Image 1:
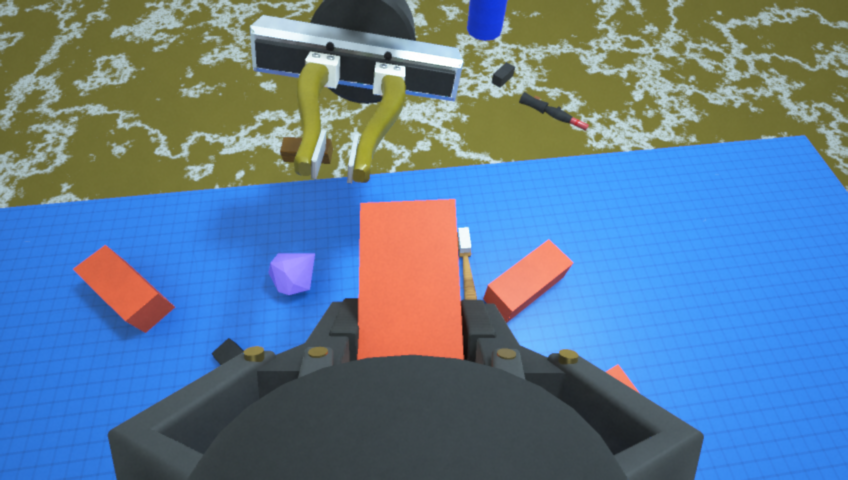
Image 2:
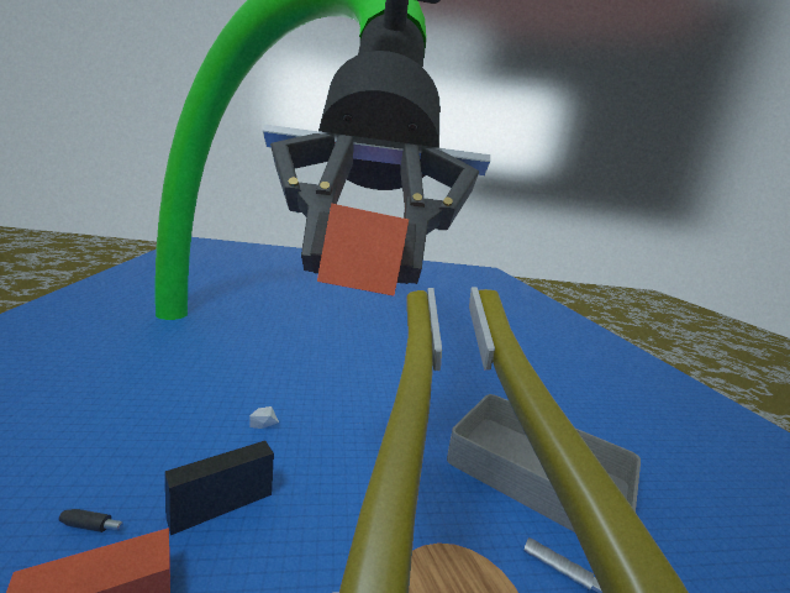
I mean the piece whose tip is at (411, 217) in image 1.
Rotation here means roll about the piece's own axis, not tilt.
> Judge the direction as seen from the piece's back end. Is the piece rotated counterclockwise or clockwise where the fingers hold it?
Counterclockwise
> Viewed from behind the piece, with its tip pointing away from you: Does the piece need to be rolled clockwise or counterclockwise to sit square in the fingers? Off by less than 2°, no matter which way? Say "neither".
Clockwise
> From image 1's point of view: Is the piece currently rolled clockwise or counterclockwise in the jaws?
Counterclockwise
